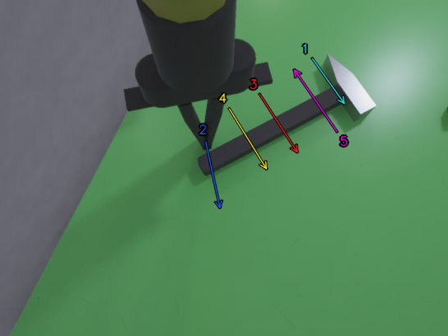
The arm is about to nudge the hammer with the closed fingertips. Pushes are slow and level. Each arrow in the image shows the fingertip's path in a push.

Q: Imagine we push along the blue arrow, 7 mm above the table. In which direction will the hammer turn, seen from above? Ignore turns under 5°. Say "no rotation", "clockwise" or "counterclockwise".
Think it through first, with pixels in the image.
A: The push goes from [205, 141] to [219, 207].
In the image, it goes mostly down.
The center of mass is at [338, 96].
The push's line passes left of the center of mass.
Pushing down, left of the center of mass, turns it counterclockwise.
Answer: counterclockwise
